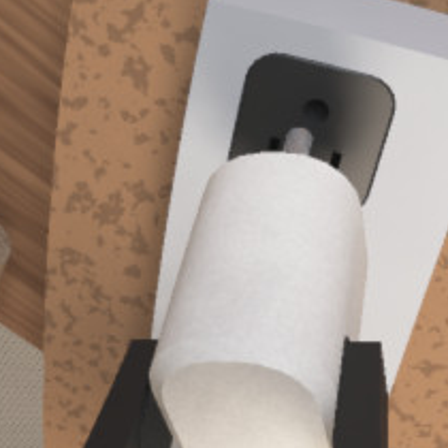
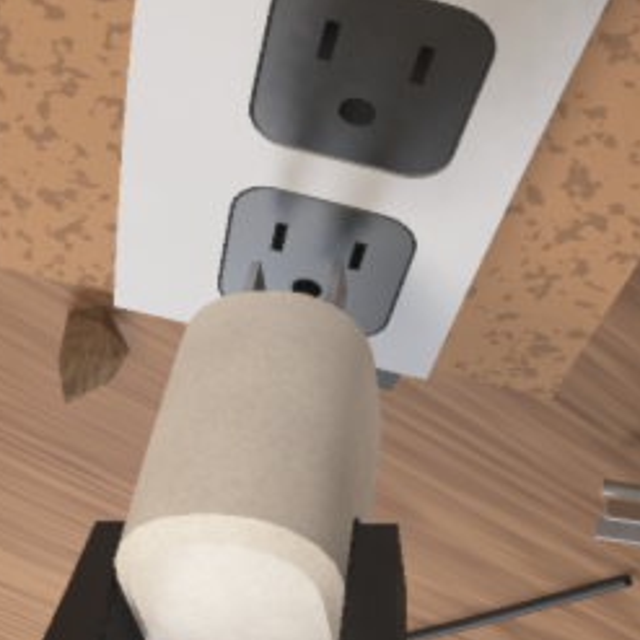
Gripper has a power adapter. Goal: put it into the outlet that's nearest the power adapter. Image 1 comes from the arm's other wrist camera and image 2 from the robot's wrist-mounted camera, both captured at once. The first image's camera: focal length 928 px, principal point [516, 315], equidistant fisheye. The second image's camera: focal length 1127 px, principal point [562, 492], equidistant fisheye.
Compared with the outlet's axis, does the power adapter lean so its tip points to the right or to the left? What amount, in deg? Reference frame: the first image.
1° right
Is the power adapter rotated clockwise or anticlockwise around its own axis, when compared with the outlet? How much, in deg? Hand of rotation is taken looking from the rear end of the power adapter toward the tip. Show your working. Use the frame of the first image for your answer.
Across its tip, its midline runs from [267, 161] to [340, 160]
Matched to the outlet, that would run from [267, 152] to [340, 169]
So it's rolled about 19° anticlockwise
Answer: 19° anticlockwise
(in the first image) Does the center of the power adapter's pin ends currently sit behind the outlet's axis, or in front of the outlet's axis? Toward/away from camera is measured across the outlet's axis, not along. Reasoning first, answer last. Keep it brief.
The first image: tip at [303, 160], outlet at [308, 137]
The second image: tip at [303, 301], outlet at [312, 266]
Let g be the gap along the axis, d the offset away from the first image's camera, and s the offset to the right in the first image
s ≈ 0.0 mm
In the first image it looks 4.5 mm out along the axis: 0.45 g + 0.89 d = 4.5
In the second image it looks 5.5 mm out along the axis: 0.77 g - 0.64 d + 0.01 s = 5.5
Solving: g = 8.0 mm, d = 1.0 mm
Answer: Behind
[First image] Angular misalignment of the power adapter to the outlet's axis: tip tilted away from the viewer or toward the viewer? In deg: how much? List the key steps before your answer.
If it were straight, the power adapter would be seen about 28° from end-on
It's seen about 40° from end-on
Its rear end leans 40 - 28 = 12° away from the viewer, so its tip points toward the viewer
Answer: 12° toward
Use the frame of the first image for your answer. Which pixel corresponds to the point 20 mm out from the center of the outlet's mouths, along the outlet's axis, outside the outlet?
[298, 187]
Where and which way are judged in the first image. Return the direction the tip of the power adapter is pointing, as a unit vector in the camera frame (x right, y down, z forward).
[-0.02, -0.75, 0.66]
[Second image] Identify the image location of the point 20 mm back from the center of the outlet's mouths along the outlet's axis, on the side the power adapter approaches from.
[288, 367]
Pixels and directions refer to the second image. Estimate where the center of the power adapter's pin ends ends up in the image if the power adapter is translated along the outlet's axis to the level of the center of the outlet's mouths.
[313, 263]
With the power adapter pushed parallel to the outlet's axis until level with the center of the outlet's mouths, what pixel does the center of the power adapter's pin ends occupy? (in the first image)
[307, 142]
